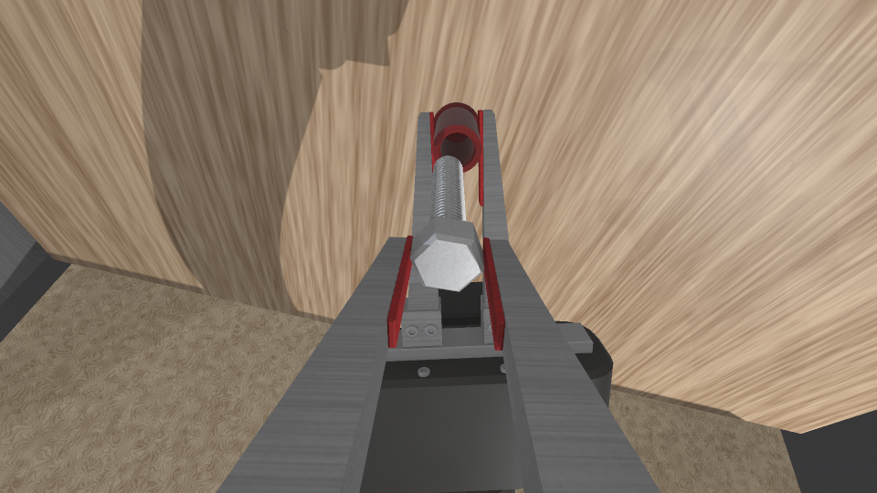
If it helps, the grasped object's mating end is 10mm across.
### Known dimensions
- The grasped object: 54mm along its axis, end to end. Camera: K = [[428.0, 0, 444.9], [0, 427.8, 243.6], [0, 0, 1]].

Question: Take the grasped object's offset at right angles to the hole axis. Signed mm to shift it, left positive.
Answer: -3 mm
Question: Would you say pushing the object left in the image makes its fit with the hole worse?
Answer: Yes
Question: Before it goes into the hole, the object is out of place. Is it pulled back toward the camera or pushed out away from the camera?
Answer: Pushed out
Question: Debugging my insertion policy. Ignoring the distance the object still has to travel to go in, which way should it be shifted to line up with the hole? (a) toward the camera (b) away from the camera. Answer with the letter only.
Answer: a
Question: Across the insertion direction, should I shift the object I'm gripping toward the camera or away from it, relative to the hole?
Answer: I should shift it toward the camera.
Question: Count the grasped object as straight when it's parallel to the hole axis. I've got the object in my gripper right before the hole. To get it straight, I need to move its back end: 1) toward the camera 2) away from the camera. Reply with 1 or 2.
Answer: 1
